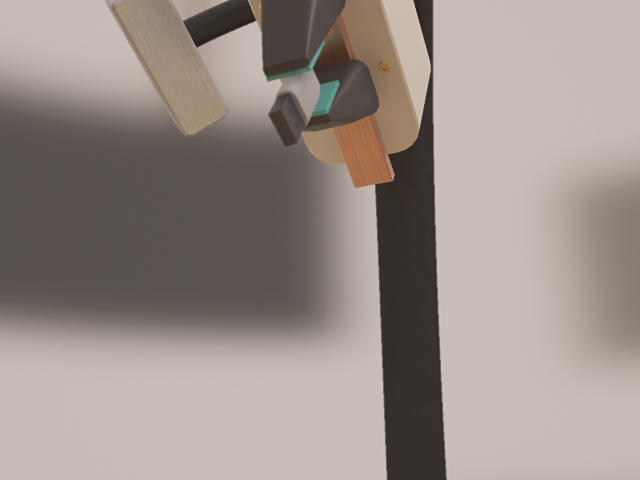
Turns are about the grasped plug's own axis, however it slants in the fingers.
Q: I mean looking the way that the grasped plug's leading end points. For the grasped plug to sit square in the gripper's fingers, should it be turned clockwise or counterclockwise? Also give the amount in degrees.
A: Counterclockwise, 5 deg

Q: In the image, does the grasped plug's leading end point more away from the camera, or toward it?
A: Toward

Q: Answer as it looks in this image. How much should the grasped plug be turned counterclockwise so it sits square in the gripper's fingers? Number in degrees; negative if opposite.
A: -5

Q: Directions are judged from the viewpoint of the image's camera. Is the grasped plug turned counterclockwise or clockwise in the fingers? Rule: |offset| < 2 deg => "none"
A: Counterclockwise

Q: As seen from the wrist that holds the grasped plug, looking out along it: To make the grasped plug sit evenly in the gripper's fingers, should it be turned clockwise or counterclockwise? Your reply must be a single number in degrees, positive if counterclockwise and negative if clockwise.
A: 5
